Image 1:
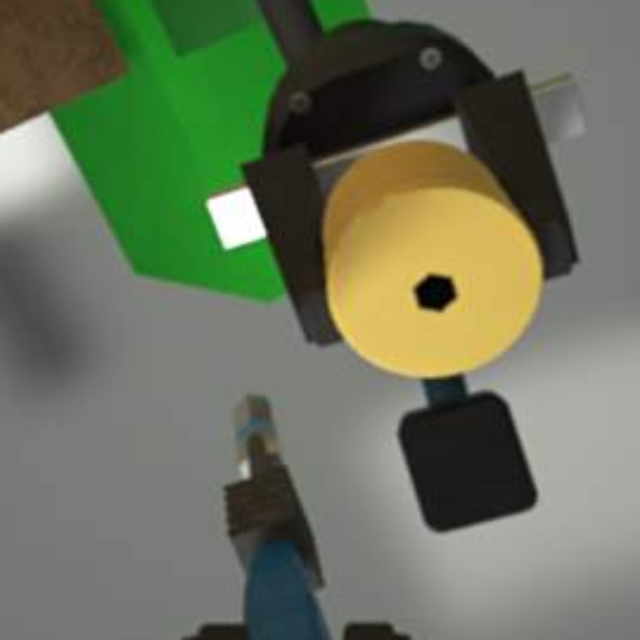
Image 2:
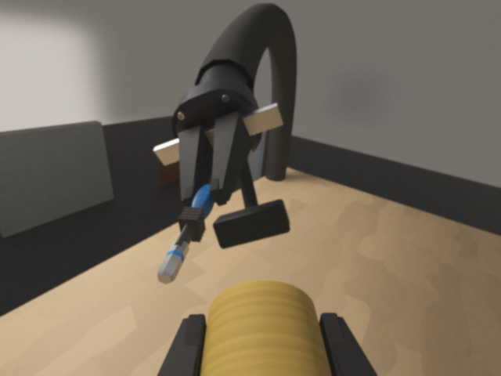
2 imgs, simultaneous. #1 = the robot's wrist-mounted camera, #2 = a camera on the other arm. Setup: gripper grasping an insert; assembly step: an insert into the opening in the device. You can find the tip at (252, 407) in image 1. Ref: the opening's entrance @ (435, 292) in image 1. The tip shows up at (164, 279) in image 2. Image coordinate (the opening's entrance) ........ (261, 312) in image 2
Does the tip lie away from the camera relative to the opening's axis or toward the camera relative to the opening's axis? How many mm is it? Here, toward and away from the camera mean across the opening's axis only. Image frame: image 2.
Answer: Toward, 0.2 mm
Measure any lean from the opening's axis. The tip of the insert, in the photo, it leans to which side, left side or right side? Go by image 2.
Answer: left
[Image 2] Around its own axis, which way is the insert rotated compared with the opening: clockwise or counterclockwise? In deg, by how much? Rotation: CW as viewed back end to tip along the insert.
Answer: Clockwise, 2 deg
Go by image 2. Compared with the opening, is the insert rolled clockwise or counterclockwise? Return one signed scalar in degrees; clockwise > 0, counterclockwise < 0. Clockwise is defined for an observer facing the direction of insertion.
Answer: +2
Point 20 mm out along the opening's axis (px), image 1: (457, 354)
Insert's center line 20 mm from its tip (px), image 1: (264, 481)
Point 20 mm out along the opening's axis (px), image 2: (258, 266)
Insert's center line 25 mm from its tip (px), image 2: (187, 233)
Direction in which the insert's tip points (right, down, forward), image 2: [-0.14, 0.51, -0.85]
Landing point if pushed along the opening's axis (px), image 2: (156, 303)
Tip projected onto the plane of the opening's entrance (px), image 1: (255, 375)
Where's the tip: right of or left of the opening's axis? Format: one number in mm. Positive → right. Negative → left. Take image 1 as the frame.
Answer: -32.4
